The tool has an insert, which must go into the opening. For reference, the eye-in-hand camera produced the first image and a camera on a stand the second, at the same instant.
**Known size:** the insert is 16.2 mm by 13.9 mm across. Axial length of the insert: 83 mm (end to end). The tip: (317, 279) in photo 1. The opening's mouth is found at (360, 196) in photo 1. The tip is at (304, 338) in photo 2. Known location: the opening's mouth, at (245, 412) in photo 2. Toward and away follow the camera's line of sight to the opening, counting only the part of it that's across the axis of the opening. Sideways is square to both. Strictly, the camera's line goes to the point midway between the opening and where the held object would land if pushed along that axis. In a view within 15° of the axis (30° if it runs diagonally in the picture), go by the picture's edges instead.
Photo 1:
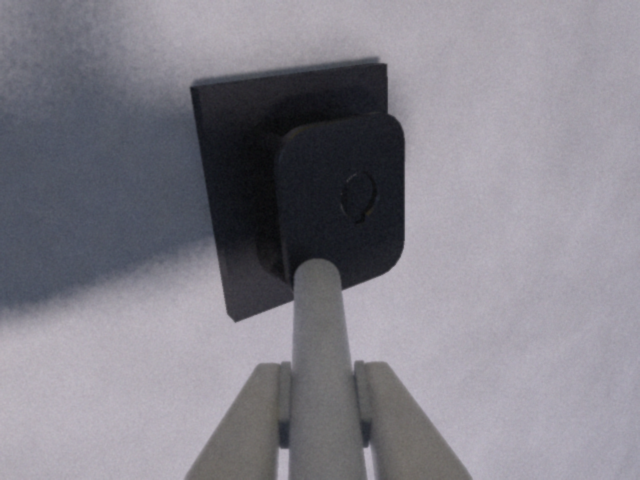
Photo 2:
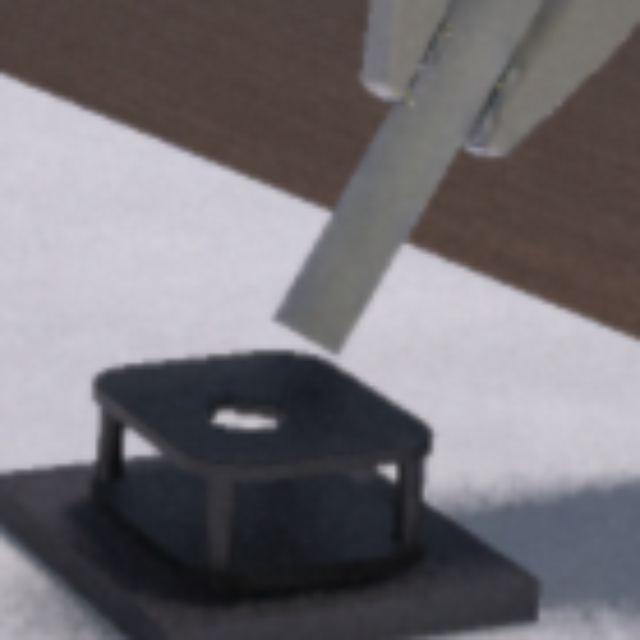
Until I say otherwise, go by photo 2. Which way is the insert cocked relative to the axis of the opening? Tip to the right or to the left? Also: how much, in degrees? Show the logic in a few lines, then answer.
Tip at (304, 338)
50 mm back along its center line: (443, 96)
If it were straight, that would be at (319, 68)
The difference has a component of 127.0 px to the right
At about 5.64 px/mm, that's 127.0 / 5.64 = 22.5 mm
Its rear end leans asin(22.5 / 50) = 27° that way, so its tip points to the left
So: Left, 27°

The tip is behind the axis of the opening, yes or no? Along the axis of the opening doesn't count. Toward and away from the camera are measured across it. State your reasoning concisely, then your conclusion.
Photo 2: tip at (304, 338), opening at (245, 412)
Photo 1: tip at (317, 279), opening at (360, 196)
Let g be the gap along the axis, d the offset away from photo 2's camera, and s the offset to the right in photo 2
s ≈ 9.8 mm
In photo 2 it looks 14.0 mm out along the axis: 0.95 g + 0.32 d = 14.0
In photo 1 it looks 28.3 mm across the axis (down is positive): 1.0 d + 0.05 s = 28.3
Solving: g = 5.4 mm, d = 27.8 mm
So: Yes

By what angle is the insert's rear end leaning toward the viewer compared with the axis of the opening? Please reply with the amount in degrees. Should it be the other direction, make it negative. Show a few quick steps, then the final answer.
If it were straight, the insert would be seen about 73° from end-on
It's seen about 90° from end-on
Its rear end leans 90 - 73 = 17° away from the viewer, so its tip points toward the viewer
So: -17

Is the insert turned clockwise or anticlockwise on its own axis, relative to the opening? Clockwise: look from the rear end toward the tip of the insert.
Clockwise

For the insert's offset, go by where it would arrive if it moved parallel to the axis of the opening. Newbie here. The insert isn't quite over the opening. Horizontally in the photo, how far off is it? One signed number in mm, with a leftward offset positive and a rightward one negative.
-9.8 mm

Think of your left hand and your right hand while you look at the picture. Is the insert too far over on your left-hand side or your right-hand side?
It's too far over on the right-hand side.
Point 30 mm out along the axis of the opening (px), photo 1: (427, 222)
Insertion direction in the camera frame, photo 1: [-0.54, -0.31, 0.78]
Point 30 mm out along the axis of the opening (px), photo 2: (253, 246)
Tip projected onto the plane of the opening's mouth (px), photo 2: (303, 366)
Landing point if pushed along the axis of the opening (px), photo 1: (308, 272)

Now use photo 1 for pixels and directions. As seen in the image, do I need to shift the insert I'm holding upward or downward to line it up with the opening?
upward

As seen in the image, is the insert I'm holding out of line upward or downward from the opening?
downward
